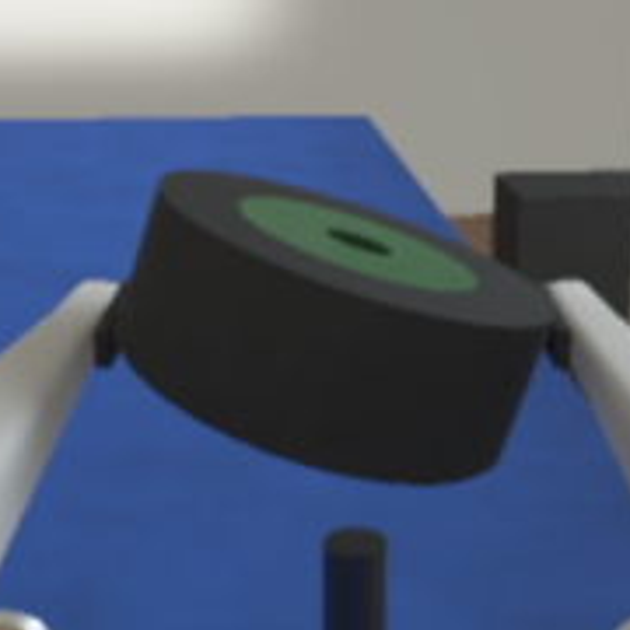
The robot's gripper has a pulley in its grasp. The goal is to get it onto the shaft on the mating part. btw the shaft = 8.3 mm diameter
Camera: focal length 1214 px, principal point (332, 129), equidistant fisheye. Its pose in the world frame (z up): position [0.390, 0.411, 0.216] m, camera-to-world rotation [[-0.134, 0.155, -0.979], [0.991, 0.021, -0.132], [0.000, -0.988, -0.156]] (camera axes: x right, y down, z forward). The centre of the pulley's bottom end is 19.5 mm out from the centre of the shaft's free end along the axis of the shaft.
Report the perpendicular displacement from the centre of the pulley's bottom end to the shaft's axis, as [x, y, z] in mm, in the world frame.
[2.9, 6.3, 0.0]
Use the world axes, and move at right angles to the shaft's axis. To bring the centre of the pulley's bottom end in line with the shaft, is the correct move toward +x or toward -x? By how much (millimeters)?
+x, 2.9 mm
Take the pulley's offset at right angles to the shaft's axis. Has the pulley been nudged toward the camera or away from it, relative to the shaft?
Away from it
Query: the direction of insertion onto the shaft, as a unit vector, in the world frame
[0.00, 0.00, -1.00]
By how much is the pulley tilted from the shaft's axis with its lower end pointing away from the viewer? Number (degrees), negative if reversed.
-2
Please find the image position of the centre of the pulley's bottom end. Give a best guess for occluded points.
(308, 389)
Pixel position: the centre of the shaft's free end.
(355, 541)
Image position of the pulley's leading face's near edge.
(306, 469)
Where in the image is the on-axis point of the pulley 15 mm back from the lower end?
(346, 278)
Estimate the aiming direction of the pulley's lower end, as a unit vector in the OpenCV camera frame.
[-0.31, 0.94, 0.12]
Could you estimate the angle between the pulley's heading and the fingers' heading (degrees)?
92°
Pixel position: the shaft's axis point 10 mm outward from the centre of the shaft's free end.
(355, 471)
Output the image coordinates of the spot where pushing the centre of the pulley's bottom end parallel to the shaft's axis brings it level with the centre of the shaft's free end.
(309, 528)
